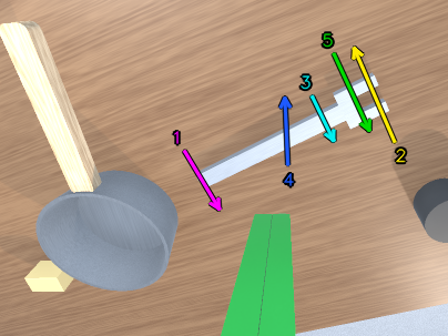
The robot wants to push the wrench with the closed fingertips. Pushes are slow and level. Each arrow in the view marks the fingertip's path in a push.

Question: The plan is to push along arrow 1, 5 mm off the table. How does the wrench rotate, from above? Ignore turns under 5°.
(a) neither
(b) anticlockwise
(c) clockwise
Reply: b

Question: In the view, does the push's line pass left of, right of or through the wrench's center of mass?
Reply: Left of it

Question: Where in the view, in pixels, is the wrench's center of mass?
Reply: (292, 135)

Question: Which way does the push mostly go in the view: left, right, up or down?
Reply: down
